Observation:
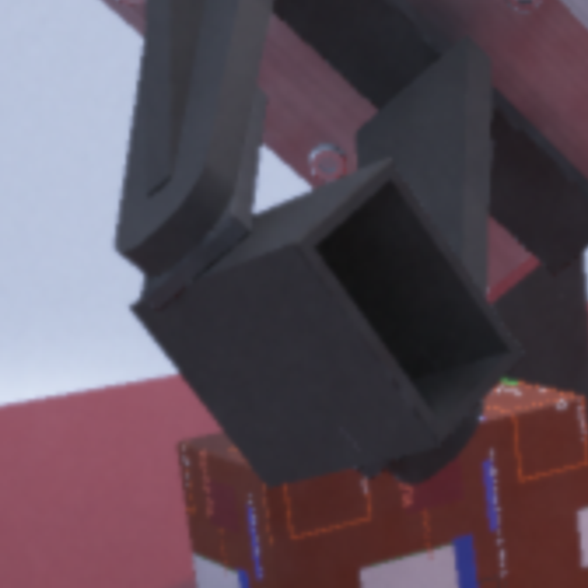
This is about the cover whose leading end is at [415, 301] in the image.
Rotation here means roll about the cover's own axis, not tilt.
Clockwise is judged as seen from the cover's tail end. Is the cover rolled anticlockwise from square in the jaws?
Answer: yes

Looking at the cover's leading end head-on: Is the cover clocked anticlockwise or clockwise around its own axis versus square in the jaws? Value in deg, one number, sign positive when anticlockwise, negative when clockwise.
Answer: -16
